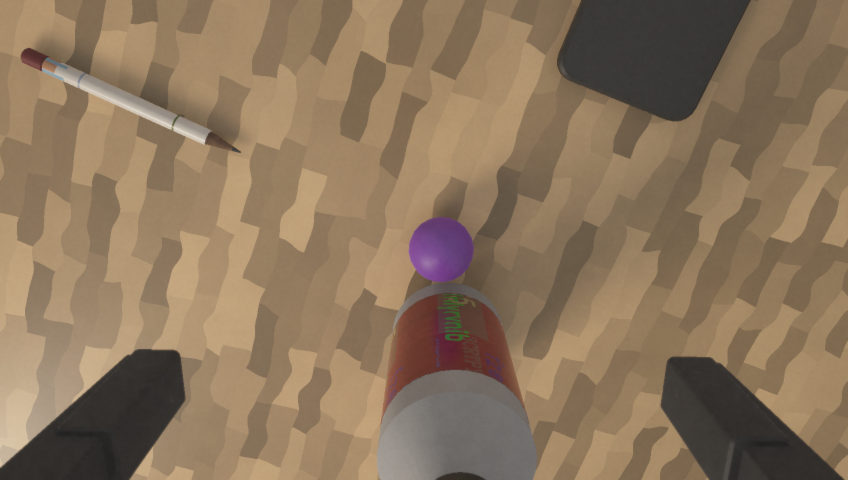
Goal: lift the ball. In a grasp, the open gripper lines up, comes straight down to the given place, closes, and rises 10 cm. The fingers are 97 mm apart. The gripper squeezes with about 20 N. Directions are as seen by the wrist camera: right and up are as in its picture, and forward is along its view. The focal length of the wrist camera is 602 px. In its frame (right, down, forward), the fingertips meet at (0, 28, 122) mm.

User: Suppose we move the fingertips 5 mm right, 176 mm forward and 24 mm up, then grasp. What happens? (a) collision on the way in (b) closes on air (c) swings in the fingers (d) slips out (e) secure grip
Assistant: e

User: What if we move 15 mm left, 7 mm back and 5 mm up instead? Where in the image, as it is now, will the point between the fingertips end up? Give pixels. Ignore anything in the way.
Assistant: (344, 364)
